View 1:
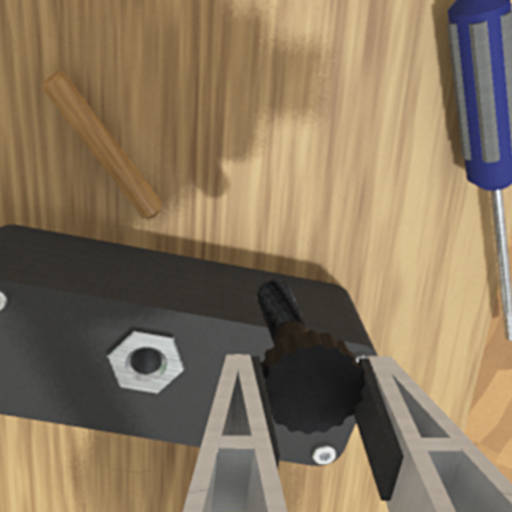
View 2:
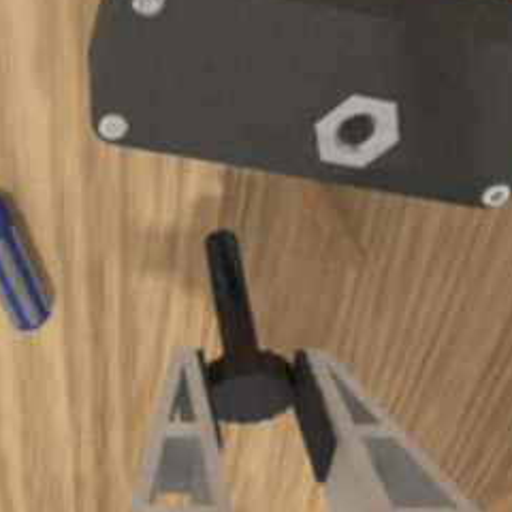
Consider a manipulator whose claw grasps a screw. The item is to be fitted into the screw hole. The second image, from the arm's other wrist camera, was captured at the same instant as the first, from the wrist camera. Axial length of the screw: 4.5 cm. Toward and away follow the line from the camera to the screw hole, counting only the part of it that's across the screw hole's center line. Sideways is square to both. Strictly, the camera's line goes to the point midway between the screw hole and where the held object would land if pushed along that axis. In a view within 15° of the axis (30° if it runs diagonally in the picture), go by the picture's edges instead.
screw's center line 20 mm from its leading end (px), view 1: (288, 331)
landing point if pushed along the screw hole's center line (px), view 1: (268, 278)
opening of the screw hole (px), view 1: (146, 364)
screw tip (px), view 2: (220, 239)

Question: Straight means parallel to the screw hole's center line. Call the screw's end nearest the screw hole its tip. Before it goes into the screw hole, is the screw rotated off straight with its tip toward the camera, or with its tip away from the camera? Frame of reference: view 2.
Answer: It's rotated with its tip toward the camera.
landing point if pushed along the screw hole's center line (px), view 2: (216, 221)
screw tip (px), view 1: (273, 294)
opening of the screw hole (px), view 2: (358, 133)
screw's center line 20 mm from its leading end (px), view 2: (232, 304)
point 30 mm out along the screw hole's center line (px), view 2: (399, 214)

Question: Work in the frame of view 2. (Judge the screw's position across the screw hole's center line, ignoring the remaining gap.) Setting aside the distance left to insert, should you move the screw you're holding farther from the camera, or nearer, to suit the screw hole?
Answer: Nearer

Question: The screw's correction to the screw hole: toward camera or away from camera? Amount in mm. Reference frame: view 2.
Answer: Toward camera, 10 mm.

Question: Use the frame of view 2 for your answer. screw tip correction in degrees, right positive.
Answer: -2.7

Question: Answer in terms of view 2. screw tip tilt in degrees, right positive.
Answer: 2.7
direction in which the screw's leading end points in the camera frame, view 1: [0.01, -0.38, 0.93]
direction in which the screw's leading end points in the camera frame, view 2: [0.00, -0.75, 0.66]
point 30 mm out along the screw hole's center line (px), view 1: (150, 440)

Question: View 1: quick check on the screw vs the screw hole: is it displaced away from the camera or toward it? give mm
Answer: toward the camera, 19 mm

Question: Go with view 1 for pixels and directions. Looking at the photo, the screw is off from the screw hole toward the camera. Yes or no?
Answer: Yes
